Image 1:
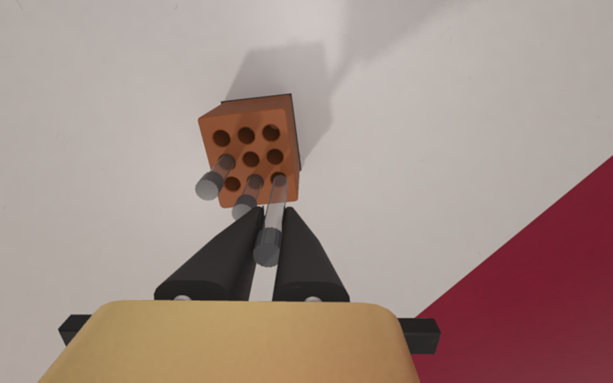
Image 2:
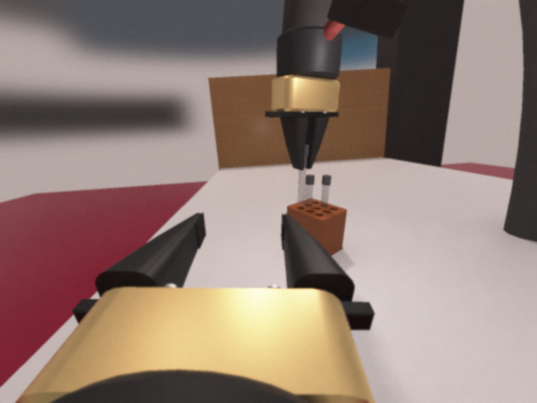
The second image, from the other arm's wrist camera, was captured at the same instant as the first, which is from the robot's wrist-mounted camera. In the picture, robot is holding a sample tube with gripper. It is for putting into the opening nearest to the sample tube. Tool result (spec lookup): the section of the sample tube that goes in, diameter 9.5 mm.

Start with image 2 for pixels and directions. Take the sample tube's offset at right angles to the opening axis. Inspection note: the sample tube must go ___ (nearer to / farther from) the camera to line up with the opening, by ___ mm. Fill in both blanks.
Farther from, 3 mm
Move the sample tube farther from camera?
Yes
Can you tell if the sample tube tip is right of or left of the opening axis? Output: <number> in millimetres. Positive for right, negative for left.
0
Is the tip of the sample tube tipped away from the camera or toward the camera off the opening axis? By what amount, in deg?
Away, 1 degree
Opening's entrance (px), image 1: (278, 179)
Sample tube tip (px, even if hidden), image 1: (280, 181)
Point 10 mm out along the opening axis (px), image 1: (277, 186)
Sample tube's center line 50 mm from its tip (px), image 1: (273, 222)
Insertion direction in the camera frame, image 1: [0.00, -0.43, 0.90]
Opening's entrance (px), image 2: (300, 207)
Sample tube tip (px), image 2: (300, 203)
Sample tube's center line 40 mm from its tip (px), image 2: (302, 173)
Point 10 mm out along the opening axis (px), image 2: (301, 200)
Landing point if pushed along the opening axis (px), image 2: (300, 208)
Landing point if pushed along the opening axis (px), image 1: (281, 177)
